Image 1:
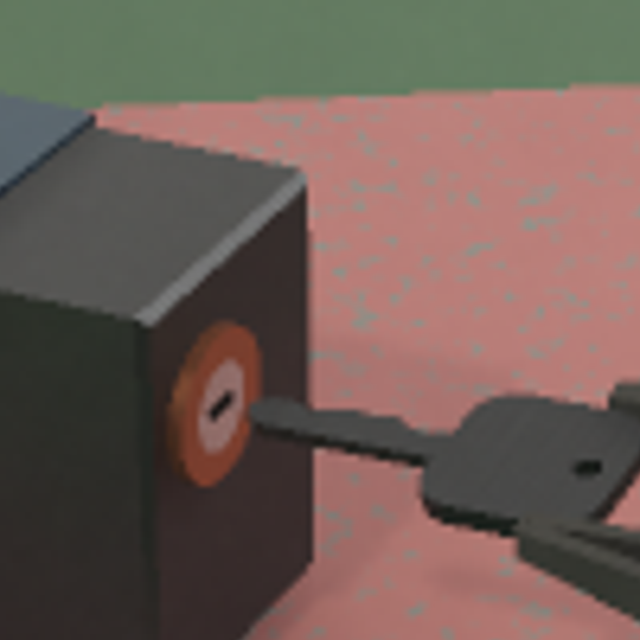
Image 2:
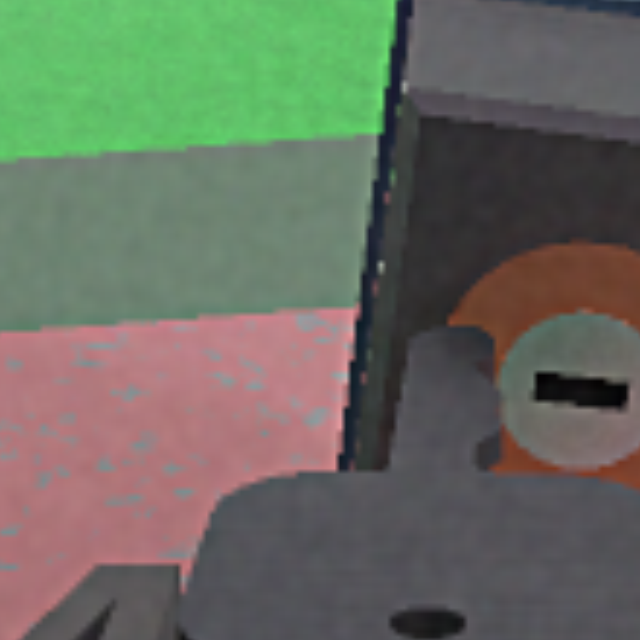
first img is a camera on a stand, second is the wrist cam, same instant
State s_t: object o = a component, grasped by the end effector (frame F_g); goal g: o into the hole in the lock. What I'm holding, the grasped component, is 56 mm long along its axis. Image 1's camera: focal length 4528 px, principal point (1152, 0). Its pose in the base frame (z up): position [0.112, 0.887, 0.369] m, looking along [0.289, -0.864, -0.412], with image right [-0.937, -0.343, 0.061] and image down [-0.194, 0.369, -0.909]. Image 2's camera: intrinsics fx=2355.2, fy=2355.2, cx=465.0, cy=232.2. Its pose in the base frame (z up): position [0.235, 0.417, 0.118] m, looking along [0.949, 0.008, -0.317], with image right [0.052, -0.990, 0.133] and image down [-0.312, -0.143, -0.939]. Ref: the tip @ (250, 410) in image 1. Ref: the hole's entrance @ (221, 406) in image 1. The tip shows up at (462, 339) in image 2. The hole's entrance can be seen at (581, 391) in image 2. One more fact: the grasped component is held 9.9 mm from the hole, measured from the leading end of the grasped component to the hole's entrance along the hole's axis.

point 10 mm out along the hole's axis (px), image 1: (286, 420)
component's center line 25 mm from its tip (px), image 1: (415, 443)
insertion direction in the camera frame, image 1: [-0.95, -0.18, 0.25]
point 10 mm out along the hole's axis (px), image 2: (587, 443)
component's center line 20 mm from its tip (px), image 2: (451, 438)
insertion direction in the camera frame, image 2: [0.00, -0.32, 0.95]
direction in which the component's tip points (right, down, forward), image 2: [0.03, -0.27, 0.96]
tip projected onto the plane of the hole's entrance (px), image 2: (463, 292)
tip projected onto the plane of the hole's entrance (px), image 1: (185, 396)
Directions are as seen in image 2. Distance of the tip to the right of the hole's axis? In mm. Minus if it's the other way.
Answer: -8.7
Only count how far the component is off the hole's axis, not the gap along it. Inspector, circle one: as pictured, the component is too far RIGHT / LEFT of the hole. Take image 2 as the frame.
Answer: Left
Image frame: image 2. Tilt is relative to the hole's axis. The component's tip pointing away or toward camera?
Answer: away
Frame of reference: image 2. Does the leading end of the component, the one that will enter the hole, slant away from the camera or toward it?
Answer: away
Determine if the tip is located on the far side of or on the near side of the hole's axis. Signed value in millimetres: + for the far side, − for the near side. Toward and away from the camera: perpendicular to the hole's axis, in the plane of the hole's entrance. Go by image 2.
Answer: -8.6
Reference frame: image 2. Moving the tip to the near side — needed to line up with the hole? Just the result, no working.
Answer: no
